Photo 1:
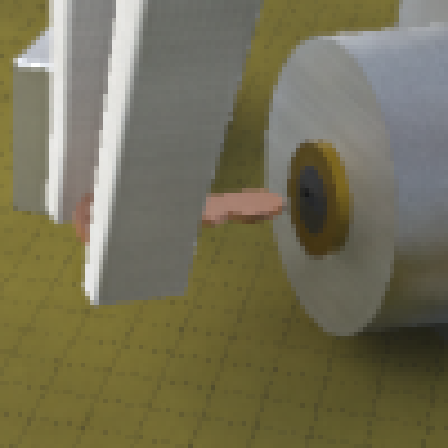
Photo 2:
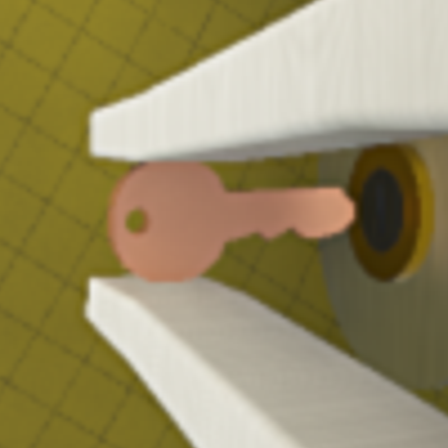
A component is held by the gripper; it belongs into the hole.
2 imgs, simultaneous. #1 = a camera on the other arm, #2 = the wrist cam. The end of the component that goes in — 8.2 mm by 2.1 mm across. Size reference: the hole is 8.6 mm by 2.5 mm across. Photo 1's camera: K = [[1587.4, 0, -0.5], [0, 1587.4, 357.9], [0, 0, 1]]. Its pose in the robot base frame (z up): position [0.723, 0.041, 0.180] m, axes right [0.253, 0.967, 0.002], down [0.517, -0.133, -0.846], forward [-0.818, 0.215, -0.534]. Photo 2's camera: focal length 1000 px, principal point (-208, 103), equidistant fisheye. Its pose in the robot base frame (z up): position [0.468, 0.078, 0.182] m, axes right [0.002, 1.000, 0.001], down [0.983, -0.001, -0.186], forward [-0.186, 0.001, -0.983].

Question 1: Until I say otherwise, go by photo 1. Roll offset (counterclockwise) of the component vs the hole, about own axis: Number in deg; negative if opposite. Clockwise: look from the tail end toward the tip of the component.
-10
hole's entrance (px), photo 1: (311, 200)
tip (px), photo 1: (281, 203)
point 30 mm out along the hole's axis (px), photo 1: (172, 217)
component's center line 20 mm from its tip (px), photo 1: (189, 214)
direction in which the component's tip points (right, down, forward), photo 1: [0.97, -0.13, 0.22]
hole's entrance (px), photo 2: (381, 210)
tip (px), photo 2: (350, 212)
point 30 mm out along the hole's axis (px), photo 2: (226, 217)
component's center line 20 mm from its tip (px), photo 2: (246, 216)
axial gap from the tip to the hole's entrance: 6.6 mm
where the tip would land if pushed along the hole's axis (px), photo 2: (381, 210)
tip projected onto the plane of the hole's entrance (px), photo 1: (311, 199)
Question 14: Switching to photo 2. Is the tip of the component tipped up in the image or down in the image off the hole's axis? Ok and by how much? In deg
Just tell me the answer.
0 deg
